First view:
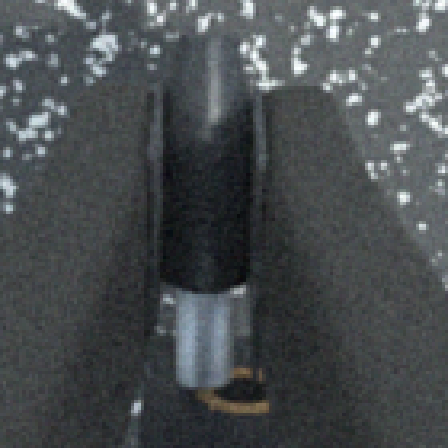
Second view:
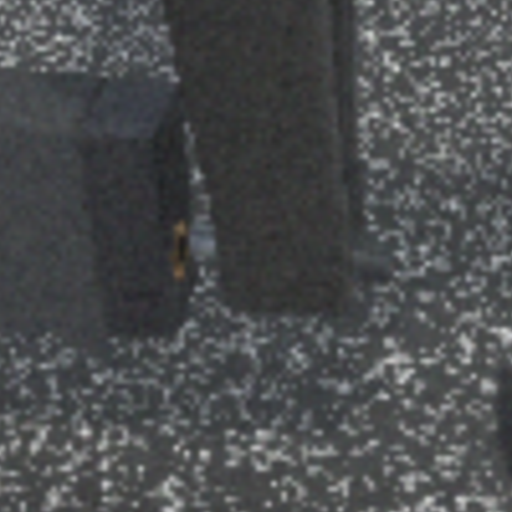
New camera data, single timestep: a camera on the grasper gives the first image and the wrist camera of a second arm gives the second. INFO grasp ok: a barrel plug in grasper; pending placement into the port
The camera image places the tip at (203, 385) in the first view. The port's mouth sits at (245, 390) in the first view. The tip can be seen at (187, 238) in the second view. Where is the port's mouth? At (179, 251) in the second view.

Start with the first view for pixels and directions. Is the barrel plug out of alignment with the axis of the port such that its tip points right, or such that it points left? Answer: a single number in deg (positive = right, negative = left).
0
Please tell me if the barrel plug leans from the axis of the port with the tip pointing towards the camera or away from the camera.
towards
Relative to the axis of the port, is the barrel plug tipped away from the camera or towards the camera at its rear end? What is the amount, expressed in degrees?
away, 6 degrees
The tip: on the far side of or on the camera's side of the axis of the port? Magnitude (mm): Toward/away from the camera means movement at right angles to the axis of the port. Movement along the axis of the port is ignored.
far side, 0.1 mm
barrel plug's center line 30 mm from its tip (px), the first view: (208, 85)
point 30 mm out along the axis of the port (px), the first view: (253, 97)
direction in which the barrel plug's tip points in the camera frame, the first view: [-0.02, 0.99, 0.17]
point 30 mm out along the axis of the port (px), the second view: (355, 262)
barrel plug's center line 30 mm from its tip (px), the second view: (360, 262)
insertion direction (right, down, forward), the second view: [-0.97, -0.06, 0.22]
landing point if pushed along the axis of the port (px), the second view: (185, 237)
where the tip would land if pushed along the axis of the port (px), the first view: (203, 389)
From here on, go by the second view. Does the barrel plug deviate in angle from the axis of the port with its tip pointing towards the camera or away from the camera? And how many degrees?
towards, 3 degrees
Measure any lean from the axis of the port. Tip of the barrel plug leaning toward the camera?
Yes
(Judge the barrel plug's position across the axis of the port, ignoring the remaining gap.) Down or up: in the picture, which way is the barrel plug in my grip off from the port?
up
